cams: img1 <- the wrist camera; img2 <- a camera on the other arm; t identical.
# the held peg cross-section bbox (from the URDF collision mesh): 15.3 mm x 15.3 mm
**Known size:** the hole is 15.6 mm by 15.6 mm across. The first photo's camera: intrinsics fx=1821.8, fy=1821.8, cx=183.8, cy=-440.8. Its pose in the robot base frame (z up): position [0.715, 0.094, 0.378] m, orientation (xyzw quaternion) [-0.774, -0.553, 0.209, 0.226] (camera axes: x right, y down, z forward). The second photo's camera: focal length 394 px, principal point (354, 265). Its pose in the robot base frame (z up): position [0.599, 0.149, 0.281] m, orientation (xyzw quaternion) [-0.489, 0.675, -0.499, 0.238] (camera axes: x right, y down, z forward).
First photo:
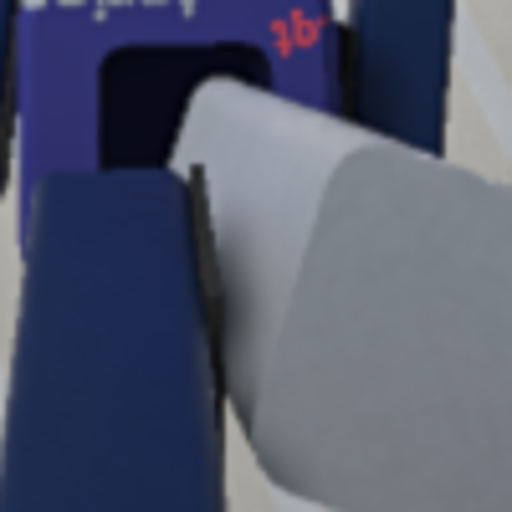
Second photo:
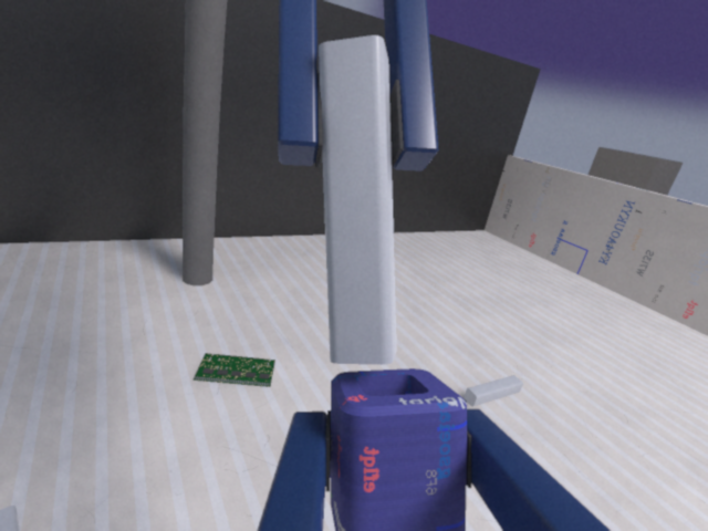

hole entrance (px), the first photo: (186, 134)
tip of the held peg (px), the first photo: (258, 189)
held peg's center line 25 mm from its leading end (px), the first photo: (299, 225)
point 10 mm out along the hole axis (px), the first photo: (190, 146)
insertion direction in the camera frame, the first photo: [-0.03, 0.21, 0.98]
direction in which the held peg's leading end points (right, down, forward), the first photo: [-0.08, 0.23, 0.97]
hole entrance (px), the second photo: (390, 384)
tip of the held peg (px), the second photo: (364, 355)
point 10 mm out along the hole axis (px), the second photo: (390, 343)
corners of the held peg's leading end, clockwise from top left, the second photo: (341, 347), (397, 348), (392, 365), (327, 363)
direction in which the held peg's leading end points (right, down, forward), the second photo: [0.03, 1.00, 0.05]
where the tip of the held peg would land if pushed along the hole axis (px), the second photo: (364, 380)
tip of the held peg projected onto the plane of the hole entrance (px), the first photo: (252, 180)

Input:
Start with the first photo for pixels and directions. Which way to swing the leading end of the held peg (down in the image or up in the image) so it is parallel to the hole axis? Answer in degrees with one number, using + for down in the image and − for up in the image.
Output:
-1.5

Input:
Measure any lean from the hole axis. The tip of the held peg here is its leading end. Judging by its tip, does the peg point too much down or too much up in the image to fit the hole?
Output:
down

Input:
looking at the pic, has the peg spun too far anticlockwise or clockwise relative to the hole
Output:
clockwise

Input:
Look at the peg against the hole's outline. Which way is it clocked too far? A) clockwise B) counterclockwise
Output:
A

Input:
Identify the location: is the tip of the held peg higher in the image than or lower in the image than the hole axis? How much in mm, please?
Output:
3.9 mm lower

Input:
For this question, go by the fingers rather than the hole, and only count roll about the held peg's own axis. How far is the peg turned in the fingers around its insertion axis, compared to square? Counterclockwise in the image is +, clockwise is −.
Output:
-20.8°

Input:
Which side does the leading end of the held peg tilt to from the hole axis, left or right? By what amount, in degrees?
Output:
2.5° left

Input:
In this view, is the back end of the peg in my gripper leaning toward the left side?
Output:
No

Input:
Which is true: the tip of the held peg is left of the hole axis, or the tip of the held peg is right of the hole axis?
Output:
right

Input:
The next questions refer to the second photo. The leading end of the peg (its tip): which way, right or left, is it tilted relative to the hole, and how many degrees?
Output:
Right, 2.1°

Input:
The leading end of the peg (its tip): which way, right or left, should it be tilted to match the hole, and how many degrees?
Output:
Left, 2.1°
